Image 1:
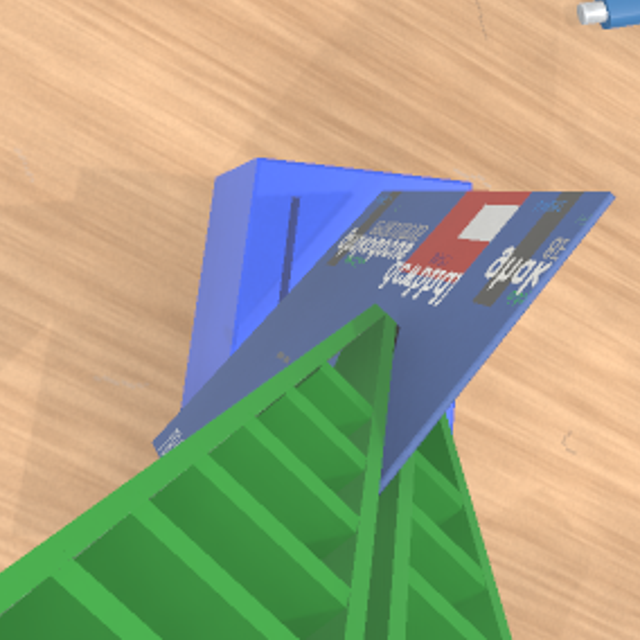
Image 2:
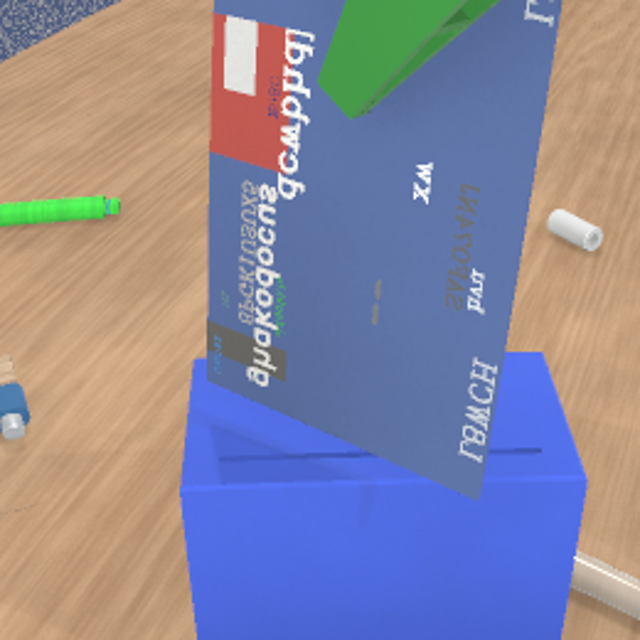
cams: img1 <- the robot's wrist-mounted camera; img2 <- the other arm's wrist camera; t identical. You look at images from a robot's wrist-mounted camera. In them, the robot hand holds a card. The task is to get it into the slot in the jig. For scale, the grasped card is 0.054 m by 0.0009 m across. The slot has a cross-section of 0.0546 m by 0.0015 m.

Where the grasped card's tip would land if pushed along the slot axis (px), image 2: (335, 462)
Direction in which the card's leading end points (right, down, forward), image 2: [-0.09, 0.73, 0.68]
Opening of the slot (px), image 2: (381, 453)
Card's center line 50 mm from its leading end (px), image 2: (358, 148)
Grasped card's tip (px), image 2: (335, 436)
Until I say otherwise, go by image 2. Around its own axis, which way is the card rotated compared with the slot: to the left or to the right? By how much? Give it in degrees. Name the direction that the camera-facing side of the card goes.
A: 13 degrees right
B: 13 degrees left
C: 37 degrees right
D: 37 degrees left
D
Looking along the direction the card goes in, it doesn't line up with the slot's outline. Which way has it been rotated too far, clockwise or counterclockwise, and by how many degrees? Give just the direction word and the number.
clockwise 37
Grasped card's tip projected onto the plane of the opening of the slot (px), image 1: (269, 309)
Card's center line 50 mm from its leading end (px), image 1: (354, 349)
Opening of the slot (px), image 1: (275, 357)
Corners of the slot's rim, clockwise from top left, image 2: (224, 456), (535, 448), (537, 453), (223, 461)
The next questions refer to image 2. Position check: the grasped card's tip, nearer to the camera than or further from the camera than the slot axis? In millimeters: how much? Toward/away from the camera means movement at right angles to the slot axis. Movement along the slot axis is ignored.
Nearer, 2.7 mm
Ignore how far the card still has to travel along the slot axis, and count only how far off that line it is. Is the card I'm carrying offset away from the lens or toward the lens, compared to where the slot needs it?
It's offset toward the lens.
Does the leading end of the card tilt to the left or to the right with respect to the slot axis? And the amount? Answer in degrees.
Left, 4 degrees
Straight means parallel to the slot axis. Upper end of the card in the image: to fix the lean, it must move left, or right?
left
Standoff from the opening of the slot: 5.4 mm
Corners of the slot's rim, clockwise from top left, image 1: (291, 200), (299, 201), (258, 527), (249, 527)
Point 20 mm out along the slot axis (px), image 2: (384, 351)
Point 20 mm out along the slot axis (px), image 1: (302, 366)
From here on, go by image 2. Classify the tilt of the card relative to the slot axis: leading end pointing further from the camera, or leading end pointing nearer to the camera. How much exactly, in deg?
0 degrees
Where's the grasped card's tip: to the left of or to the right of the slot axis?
Left
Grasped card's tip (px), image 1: (275, 310)
